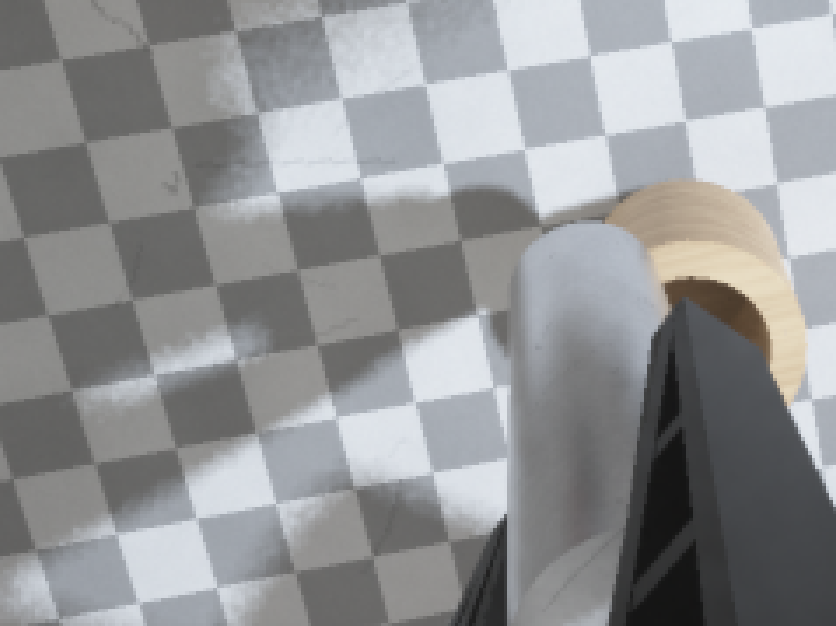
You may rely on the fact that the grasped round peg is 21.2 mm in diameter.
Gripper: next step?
Tilt the grasped round peg's rear end 8 degrees to the left and 3 degrees nearer to the camera, pivoting on its tip. Move the grasped round peg 15.6 mm to the right and 11.1 mm further from the camera. Then push it straight in.
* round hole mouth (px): (691, 353)
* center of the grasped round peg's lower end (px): (585, 292)
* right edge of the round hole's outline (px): (771, 354)
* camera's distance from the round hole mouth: 15.7 cm
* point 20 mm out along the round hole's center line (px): (696, 419)
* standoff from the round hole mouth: 4.4 mm
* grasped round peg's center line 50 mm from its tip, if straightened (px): (549, 491)
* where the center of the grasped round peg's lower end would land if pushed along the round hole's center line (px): (587, 281)
